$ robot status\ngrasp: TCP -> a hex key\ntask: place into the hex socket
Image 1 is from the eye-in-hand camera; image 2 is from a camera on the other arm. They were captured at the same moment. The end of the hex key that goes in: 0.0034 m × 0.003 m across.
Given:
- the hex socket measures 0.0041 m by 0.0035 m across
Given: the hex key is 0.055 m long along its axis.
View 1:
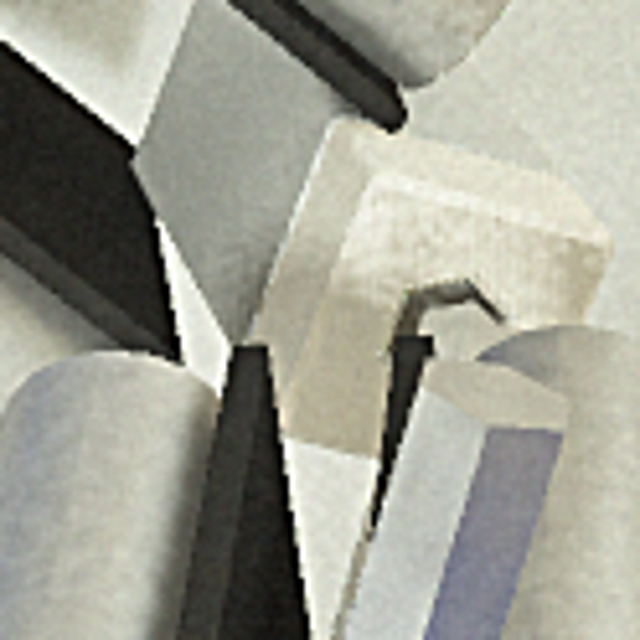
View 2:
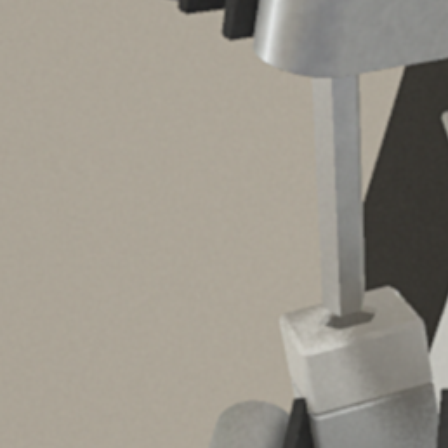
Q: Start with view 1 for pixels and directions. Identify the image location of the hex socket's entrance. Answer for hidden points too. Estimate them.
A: [449, 339]
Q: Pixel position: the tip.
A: [461, 347]
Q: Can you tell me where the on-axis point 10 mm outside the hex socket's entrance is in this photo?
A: [536, 468]
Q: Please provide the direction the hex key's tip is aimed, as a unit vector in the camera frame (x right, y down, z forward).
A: [0.03, -0.25, 0.97]
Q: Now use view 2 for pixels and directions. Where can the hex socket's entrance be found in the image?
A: [349, 316]
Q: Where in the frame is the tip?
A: [343, 303]
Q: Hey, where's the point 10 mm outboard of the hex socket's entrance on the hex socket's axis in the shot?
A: [326, 194]
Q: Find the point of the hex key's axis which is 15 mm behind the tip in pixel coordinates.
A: [338, 144]
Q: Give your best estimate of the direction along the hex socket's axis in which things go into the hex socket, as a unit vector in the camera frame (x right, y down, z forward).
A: [0.13, 0.93, 0.34]
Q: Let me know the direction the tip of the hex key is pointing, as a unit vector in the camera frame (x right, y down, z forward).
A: [-0.05, 0.78, 0.62]
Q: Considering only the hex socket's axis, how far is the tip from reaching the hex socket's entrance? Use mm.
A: 1.1 mm
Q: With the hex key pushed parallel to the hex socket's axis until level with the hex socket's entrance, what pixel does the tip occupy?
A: [346, 317]
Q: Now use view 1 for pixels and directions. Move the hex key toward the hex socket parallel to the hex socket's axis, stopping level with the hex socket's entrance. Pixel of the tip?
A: [451, 333]
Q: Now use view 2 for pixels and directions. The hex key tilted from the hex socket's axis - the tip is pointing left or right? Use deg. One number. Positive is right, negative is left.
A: -6
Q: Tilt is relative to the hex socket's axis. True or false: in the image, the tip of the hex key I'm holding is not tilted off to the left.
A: False
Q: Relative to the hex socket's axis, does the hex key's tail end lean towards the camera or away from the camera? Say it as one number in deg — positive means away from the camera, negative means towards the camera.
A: -20
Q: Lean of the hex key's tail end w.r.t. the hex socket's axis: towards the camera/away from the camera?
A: towards
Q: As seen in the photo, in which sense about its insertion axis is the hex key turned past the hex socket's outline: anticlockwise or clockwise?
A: anticlockwise
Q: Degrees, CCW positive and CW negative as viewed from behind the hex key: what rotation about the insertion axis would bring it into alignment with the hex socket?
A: -5°
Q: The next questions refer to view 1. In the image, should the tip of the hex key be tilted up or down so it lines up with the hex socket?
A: up
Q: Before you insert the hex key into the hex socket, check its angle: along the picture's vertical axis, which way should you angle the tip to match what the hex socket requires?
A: Up
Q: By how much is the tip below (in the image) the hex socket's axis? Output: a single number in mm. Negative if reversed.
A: -0.2
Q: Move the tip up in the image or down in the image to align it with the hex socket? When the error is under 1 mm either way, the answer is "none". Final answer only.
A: none
